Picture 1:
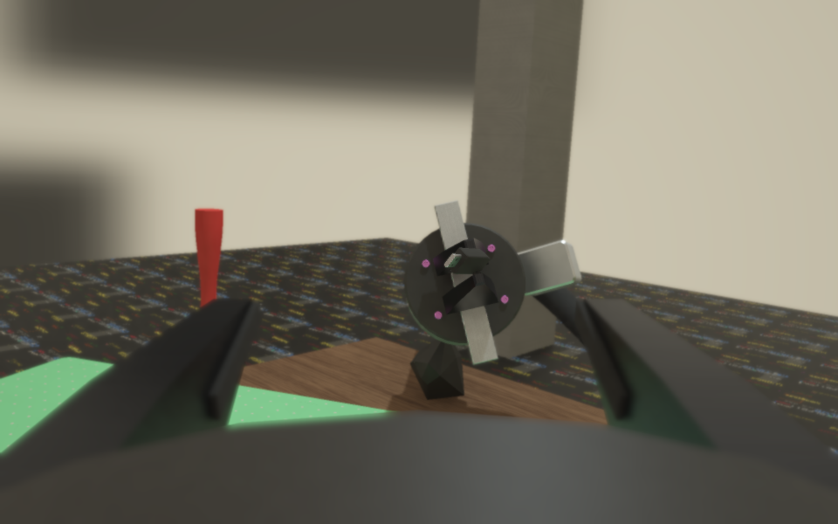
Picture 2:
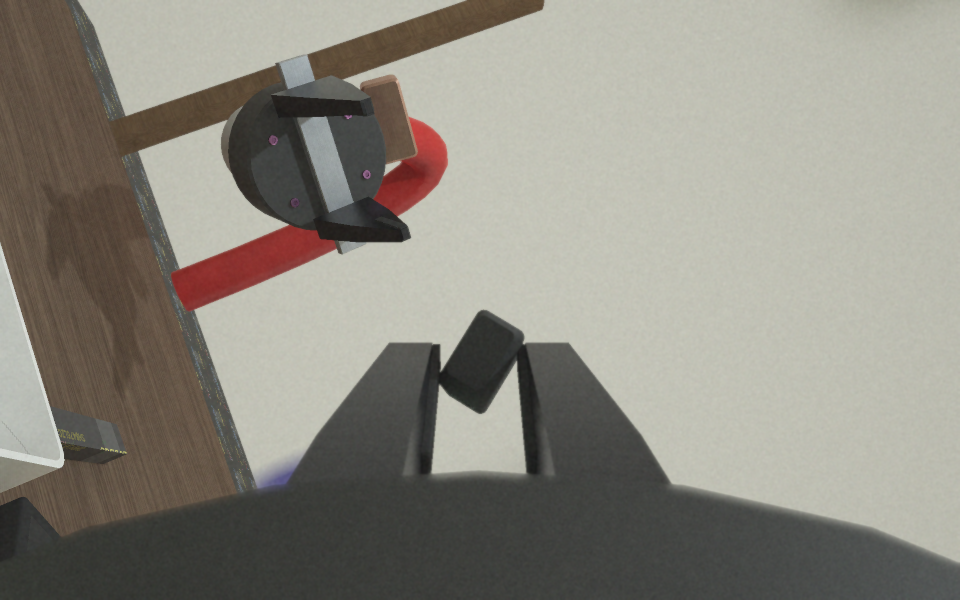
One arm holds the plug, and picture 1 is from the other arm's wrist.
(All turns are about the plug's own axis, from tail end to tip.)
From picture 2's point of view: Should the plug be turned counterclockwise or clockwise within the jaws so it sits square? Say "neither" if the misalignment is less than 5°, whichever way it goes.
counterclockwise

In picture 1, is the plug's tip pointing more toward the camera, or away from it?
toward

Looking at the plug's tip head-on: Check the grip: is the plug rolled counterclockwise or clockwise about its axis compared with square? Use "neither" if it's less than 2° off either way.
counterclockwise

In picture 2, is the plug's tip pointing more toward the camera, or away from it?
away
